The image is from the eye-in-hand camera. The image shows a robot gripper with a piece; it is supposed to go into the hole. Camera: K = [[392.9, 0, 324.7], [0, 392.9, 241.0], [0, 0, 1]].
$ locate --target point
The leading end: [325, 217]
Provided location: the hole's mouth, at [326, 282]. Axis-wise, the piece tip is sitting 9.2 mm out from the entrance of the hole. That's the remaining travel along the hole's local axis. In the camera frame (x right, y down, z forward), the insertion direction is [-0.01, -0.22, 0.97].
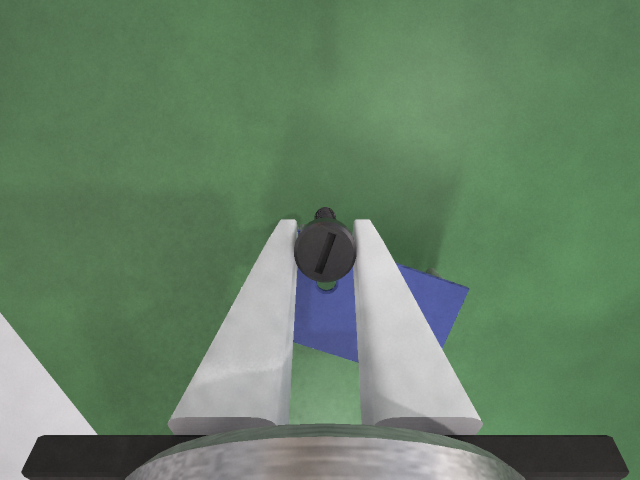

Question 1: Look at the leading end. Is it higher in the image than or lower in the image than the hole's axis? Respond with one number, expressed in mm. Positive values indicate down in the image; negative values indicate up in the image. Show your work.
Leading end at [325, 217], hole at [326, 282]
Gap along the axis ≈ 9.2 mm
Pushed straight in, it lands at [325, 213]
Its miss has a component of 69.4 px up in the image
Scale that way ≈ 2.38 px/mm
Offset = 69.4 / 2.38 = 29.2 mm
Final answer: -29.2

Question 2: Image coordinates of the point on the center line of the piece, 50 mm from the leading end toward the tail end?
[325, 248]

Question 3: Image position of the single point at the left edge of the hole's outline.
[316, 282]

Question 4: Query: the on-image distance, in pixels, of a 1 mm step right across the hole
2.4
